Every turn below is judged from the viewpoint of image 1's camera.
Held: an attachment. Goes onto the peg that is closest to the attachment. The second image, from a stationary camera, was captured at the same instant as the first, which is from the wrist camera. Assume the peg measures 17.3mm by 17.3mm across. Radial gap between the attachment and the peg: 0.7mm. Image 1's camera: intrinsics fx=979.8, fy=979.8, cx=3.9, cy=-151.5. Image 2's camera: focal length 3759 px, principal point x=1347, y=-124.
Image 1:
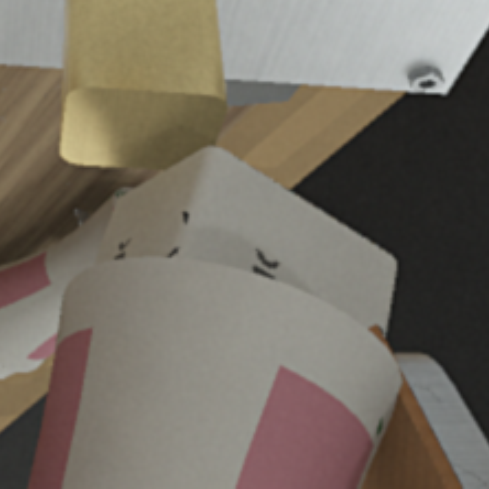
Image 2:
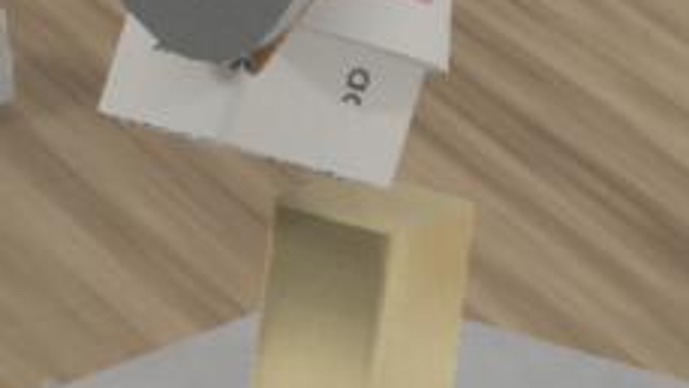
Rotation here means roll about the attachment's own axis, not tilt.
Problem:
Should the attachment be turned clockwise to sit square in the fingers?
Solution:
no
